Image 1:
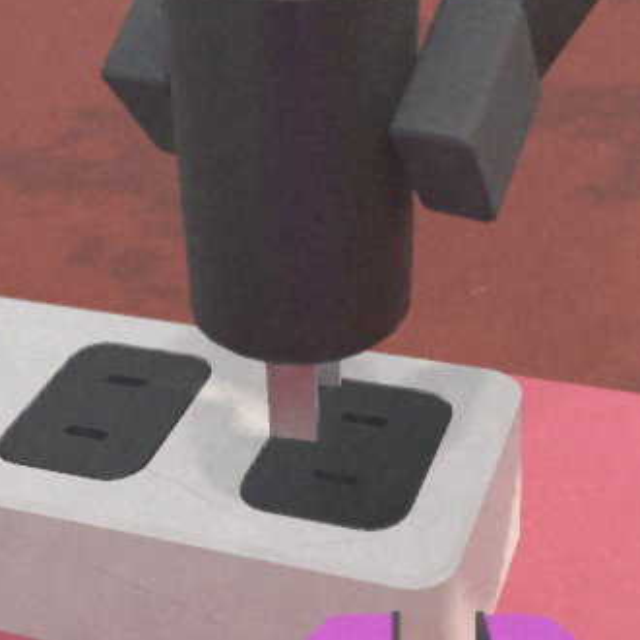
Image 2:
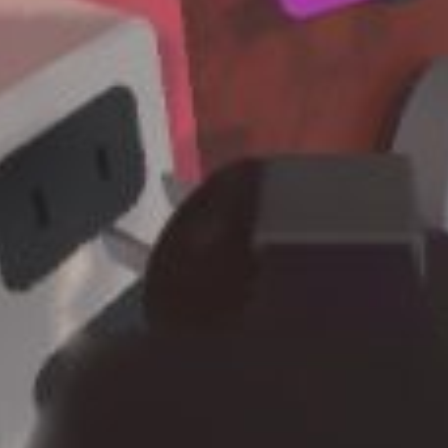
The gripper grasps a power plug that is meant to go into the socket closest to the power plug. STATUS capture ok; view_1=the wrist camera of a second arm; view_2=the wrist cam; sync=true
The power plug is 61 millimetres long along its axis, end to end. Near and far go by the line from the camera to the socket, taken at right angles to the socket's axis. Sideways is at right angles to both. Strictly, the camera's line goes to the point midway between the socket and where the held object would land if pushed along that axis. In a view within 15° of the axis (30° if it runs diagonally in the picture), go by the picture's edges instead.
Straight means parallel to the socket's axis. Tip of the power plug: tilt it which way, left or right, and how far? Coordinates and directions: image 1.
4.4° to the right

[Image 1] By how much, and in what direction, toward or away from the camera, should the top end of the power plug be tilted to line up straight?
2.4° toward the camera

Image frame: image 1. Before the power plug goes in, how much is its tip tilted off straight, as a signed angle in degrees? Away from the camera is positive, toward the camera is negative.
-2.4°

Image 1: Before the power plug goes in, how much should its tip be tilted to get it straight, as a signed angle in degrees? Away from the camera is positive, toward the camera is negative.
+2.4°

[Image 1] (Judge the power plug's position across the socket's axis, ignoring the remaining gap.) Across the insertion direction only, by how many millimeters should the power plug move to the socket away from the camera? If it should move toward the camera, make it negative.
+2 mm

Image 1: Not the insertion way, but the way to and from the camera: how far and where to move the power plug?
2 mm farther from the camera

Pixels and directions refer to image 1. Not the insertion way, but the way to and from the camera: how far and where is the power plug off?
2 mm too close to the camera

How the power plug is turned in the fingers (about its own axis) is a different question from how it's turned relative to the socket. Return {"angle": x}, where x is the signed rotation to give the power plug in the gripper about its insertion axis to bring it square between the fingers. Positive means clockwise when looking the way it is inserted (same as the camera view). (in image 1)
{"angle": 13.3}

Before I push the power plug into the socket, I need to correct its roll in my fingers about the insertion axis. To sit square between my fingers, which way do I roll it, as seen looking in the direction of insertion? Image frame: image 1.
Clockwise

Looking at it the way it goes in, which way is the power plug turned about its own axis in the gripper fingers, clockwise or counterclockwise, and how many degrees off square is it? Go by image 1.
13.3° counterclockwise

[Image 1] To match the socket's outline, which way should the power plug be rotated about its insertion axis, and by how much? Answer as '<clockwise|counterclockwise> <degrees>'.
clockwise 6.6

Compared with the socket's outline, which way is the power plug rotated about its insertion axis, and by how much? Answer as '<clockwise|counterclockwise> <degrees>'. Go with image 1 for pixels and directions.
counterclockwise 6.6

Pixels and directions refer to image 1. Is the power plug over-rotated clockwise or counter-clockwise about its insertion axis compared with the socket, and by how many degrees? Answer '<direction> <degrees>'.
counter-clockwise 6.6

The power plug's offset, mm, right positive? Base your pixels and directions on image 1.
-5 mm

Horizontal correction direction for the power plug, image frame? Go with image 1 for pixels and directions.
right

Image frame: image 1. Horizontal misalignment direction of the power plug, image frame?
left
